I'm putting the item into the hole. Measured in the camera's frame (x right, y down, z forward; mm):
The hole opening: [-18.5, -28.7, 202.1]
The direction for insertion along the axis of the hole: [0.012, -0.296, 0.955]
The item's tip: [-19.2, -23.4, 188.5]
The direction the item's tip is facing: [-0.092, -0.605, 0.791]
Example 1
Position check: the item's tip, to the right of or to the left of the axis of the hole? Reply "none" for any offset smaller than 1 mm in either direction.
none
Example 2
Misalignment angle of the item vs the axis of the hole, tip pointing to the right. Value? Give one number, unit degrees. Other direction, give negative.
-5.9
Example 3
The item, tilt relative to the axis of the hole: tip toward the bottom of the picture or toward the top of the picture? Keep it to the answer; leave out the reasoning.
Up
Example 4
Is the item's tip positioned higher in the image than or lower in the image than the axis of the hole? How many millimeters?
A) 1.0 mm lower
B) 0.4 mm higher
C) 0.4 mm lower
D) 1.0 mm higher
A
